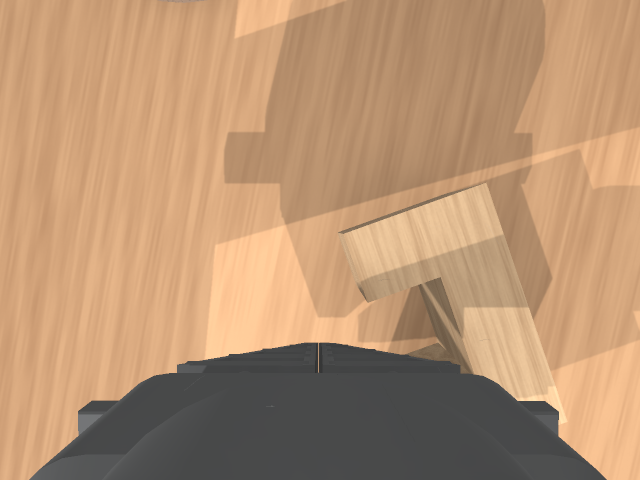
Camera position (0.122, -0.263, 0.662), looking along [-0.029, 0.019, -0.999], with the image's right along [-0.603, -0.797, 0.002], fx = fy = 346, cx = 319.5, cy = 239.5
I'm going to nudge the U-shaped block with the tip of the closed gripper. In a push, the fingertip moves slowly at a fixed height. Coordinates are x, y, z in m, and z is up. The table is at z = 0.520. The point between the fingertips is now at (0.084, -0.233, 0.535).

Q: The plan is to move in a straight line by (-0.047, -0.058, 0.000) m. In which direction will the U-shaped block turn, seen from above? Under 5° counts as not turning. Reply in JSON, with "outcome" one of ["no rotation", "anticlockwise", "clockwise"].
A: {"outcome": "anticlockwise"}

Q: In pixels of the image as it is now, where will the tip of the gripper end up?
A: (519, 365)

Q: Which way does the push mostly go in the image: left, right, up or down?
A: right

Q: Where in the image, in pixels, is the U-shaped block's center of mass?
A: (446, 311)

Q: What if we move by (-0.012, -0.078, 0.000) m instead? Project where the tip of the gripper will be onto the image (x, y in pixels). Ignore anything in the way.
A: (507, 255)

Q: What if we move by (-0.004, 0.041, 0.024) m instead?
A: (221, 477)
